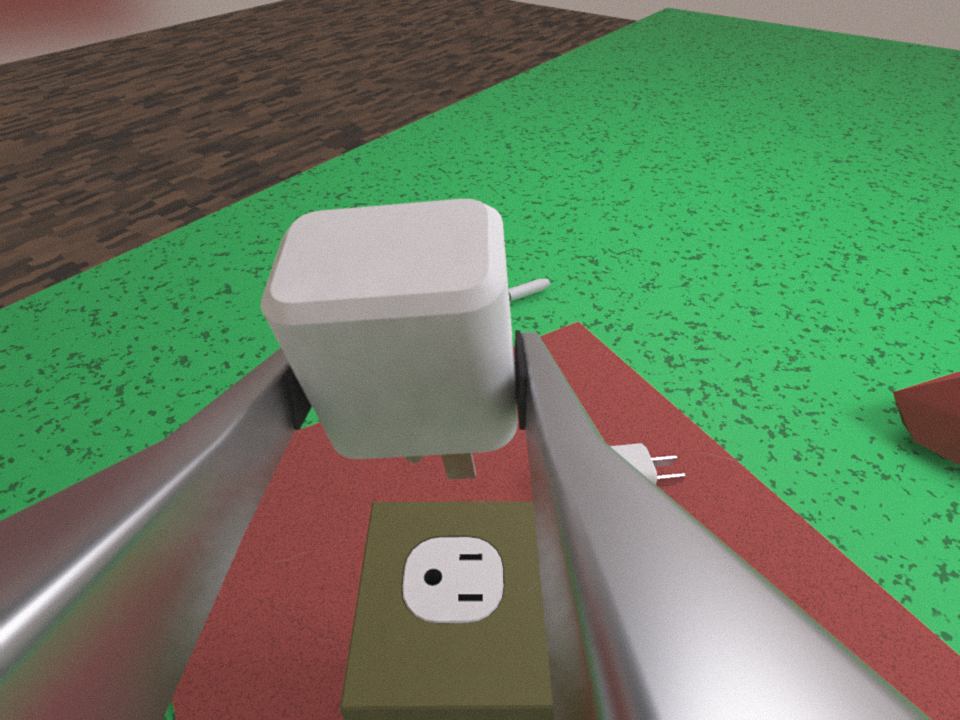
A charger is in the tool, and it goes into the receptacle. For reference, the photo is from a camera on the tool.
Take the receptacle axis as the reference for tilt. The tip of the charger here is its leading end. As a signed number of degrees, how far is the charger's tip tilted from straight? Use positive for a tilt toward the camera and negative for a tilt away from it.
-6.6°
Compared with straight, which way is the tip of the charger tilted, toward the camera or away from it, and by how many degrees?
Away from the camera, 6.6°
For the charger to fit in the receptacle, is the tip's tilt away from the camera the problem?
Yes
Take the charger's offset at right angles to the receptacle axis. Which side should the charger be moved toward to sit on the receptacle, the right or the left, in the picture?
right
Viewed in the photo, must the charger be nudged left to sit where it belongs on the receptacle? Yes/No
No
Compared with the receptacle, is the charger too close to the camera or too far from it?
Too far
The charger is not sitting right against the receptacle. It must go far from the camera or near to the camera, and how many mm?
Near to the camera, by 1.6 mm.
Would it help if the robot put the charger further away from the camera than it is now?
No
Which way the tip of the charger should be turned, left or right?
It should be turned to the left.
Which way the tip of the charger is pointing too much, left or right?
It points too much to the right.
